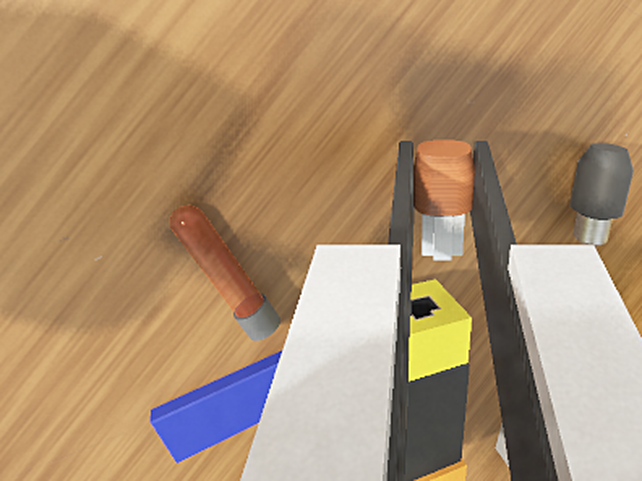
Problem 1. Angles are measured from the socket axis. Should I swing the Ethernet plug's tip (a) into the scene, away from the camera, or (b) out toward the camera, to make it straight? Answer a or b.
b
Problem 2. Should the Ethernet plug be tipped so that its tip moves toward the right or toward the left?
Its tip should move toward the left.
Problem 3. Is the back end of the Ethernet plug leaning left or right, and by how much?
Left, 1.8°
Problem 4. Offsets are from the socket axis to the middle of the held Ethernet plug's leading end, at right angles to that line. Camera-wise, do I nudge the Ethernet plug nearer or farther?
farther
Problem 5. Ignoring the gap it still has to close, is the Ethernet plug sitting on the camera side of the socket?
Yes
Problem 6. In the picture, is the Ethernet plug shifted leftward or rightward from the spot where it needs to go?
It's shifted rightward.
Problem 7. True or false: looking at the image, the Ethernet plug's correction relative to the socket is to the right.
False
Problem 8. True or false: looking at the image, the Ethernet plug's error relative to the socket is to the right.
True
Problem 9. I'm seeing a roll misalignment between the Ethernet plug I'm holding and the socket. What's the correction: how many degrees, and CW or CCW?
25.8° CCW
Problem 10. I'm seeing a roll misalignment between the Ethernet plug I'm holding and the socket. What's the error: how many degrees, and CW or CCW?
25.8° CW
